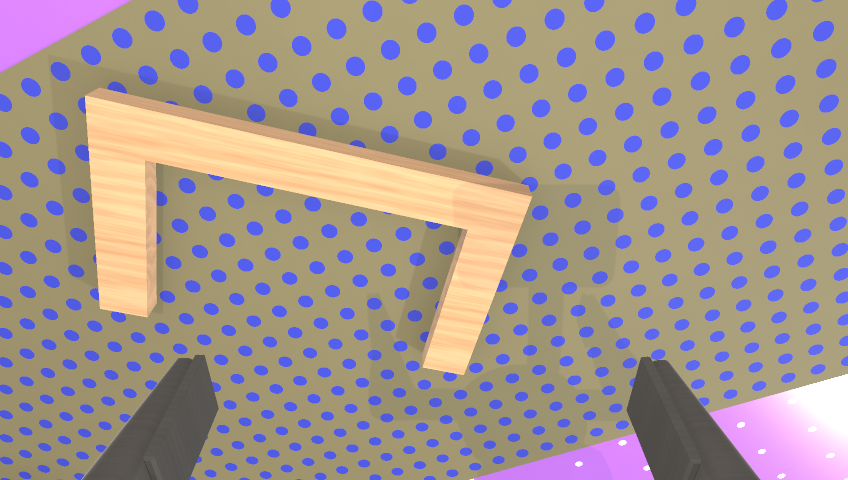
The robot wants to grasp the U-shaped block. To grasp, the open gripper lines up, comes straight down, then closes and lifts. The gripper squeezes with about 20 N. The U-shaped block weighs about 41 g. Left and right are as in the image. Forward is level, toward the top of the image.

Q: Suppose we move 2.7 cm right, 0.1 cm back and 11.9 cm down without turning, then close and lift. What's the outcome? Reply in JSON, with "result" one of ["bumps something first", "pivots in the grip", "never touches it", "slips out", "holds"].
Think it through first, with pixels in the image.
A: Open fingertips: (381, 161) and (602, 162)
Their height above the table: 0.4 cm
Way in: a finger hits the U-shaped block at (377, 185).
Answer: {"result": "bumps something first"}

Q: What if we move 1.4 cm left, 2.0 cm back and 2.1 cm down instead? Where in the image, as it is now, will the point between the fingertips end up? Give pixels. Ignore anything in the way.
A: (368, 380)

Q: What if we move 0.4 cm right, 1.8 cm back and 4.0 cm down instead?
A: (435, 324)

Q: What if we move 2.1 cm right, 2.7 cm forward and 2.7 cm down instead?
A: (514, 205)

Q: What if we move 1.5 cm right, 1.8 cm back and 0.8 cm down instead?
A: (485, 412)

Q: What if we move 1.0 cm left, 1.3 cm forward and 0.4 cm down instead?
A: (375, 320)

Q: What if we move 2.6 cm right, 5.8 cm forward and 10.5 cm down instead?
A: (507, 4)

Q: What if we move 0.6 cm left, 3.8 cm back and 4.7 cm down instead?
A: (403, 360)
